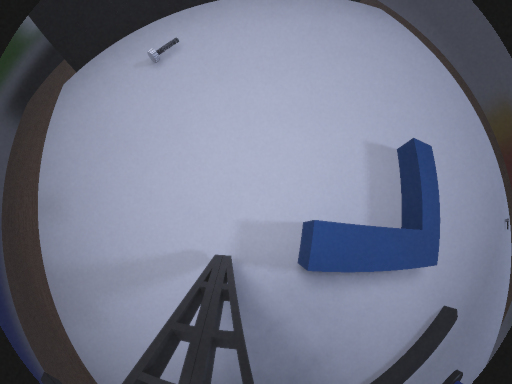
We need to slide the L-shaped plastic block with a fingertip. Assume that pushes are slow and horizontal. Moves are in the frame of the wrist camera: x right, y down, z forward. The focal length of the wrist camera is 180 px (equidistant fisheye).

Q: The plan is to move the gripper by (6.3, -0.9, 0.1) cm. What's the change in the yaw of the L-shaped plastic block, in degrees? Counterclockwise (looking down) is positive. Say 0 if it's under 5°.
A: 0

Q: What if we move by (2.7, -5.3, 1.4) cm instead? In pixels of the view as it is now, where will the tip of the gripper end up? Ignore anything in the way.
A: (269, 169)

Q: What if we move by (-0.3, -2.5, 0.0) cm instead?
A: (216, 217)
